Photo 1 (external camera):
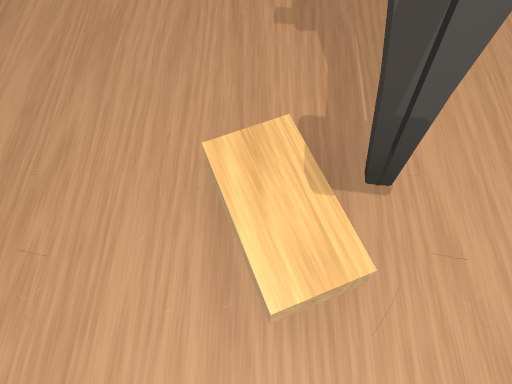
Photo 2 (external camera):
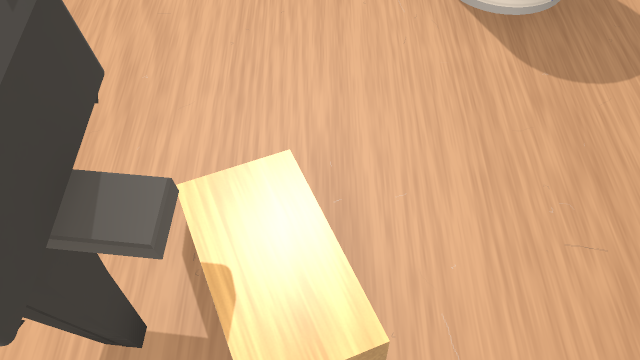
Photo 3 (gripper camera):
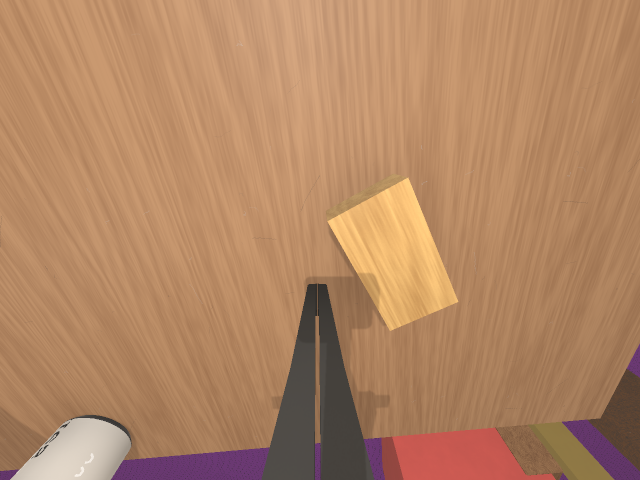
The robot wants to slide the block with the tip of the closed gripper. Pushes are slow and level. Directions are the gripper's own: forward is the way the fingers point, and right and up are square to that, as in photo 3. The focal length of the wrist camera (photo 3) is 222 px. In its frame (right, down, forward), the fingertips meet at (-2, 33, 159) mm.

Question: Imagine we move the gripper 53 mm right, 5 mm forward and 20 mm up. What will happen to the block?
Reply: It slides, and turns counterclockwise by about 25° (seen from above).

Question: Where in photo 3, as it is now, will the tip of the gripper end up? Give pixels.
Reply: (394, 260)

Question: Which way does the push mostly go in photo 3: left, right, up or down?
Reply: right

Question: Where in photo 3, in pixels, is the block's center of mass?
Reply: (391, 256)

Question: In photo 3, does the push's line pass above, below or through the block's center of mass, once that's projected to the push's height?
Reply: Below it
